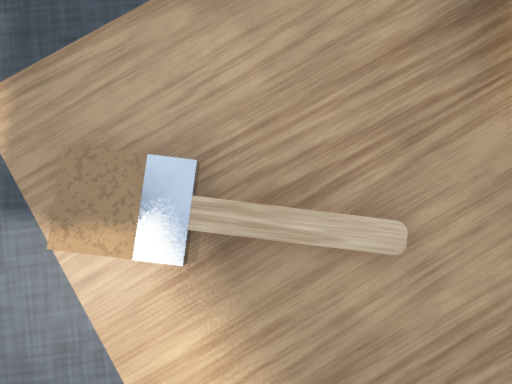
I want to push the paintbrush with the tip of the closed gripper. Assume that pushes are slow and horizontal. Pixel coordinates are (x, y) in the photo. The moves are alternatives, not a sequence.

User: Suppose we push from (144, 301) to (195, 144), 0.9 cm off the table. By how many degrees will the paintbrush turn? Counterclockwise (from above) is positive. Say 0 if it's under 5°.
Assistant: -20

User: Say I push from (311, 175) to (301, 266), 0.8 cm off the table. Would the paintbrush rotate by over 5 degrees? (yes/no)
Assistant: yes

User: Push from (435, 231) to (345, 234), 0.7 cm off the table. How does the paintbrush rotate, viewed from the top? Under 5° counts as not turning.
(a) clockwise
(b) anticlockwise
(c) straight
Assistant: c

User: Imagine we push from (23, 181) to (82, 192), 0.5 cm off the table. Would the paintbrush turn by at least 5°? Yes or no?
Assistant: No

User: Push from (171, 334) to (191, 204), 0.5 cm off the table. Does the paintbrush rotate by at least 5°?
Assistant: No

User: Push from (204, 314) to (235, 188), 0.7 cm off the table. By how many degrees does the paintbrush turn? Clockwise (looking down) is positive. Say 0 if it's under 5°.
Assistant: -21
